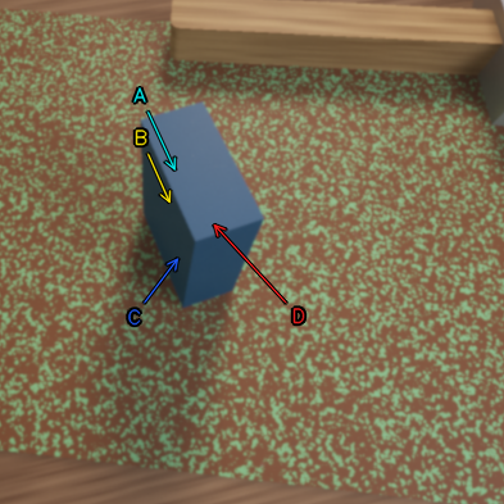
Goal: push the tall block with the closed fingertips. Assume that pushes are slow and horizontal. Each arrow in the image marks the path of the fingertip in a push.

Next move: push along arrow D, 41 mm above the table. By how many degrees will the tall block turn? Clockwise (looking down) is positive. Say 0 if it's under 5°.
0
